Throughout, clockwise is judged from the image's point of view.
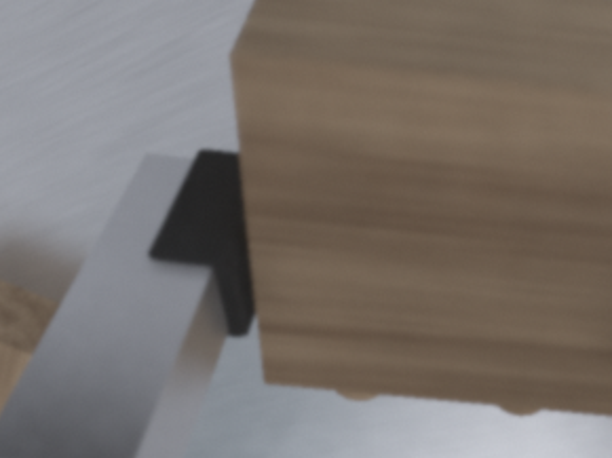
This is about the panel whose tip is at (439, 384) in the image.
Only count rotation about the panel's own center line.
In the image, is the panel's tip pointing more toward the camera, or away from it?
Away
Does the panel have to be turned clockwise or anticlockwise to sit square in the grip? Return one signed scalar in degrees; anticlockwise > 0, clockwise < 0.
-3
